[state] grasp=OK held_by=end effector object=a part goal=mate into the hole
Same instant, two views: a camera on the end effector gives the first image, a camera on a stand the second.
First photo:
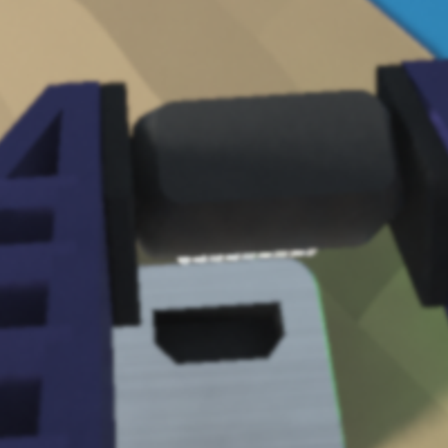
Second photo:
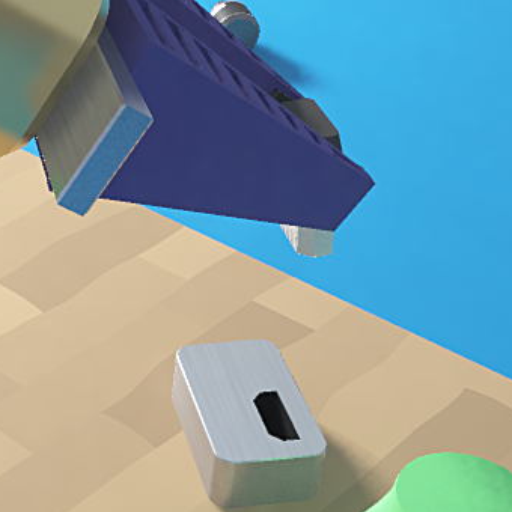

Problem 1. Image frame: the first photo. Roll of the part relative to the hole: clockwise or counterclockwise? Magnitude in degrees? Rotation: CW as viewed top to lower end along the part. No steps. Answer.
0°
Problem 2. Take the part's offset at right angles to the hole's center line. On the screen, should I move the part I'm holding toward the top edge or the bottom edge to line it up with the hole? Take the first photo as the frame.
top
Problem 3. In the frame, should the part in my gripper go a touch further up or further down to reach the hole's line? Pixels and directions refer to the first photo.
up
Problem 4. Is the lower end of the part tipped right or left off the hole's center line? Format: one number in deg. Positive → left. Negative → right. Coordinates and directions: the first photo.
1
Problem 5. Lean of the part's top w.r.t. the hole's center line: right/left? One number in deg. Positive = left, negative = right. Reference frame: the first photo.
-1
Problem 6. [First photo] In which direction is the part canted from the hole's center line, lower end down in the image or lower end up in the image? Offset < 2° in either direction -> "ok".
Up
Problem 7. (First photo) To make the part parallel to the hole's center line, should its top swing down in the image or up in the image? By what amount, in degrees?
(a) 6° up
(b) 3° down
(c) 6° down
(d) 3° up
a
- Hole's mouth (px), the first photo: [219, 333]
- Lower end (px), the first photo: [242, 221]
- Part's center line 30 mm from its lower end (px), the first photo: [270, 150]
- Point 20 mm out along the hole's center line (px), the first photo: [224, 300]
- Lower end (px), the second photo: [302, 235]
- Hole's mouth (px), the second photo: [274, 415]
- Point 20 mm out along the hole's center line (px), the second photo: [284, 359]
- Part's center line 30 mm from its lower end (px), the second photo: [307, 125]
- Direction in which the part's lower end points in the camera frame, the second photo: [0.12, 0.78, 0.62]
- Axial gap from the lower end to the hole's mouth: 59.5 mm
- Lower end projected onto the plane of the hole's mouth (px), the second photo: [270, 416]
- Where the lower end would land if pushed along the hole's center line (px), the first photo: [220, 342]
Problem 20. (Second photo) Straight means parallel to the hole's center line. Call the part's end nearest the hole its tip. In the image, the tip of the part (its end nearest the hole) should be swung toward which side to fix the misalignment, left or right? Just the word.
left
